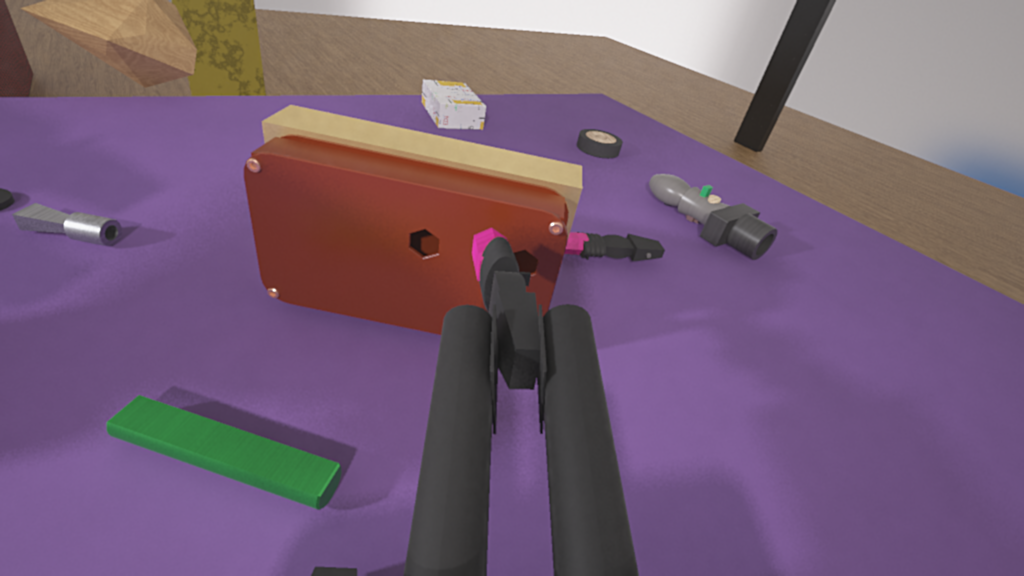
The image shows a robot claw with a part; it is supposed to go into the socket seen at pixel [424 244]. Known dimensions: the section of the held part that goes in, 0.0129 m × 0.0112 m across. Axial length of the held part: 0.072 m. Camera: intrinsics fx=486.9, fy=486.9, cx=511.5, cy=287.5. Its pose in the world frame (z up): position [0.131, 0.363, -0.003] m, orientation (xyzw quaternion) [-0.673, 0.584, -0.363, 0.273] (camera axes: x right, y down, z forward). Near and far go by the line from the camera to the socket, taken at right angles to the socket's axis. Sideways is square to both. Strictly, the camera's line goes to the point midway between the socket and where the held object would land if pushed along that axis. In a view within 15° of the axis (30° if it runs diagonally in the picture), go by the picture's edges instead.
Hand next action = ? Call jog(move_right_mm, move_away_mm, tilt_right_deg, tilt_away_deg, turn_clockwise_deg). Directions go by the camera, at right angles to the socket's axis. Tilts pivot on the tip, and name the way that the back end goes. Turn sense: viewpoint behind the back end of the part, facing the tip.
jog(-21.7, 18.4, -11, 14, 1)

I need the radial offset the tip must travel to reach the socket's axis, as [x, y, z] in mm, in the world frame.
[1.5, 25.2, -13.0]

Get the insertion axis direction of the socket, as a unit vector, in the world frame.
[1.00, -0.06, 0.00]

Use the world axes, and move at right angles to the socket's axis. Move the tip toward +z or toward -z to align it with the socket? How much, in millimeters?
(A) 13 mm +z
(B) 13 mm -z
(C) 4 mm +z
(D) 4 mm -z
B

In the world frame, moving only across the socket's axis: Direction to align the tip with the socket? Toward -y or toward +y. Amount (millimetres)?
+y, 25 mm

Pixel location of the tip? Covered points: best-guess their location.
[489, 244]

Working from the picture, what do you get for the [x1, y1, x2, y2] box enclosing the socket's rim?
[409, 229, 439, 257]

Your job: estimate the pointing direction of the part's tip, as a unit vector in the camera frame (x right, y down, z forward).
[-0.15, -0.46, 0.88]

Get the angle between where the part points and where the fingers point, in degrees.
15 degrees

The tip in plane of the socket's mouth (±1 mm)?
no

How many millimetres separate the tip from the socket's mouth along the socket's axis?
12 mm

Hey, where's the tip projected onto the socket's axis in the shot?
[415, 260]

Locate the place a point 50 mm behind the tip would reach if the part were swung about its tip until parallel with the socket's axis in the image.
[460, 341]

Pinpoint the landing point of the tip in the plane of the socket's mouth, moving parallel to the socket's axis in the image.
[494, 228]
